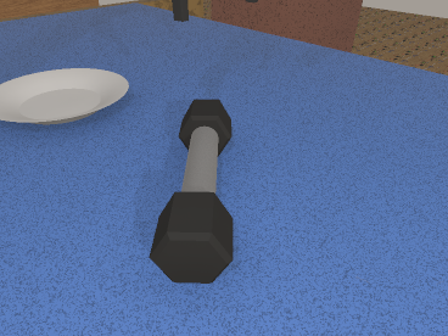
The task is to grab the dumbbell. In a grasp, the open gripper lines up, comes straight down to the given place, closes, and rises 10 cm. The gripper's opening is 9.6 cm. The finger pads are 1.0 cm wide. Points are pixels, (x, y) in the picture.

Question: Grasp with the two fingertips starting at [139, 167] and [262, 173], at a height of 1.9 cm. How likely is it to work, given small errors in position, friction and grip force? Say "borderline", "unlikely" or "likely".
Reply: borderline
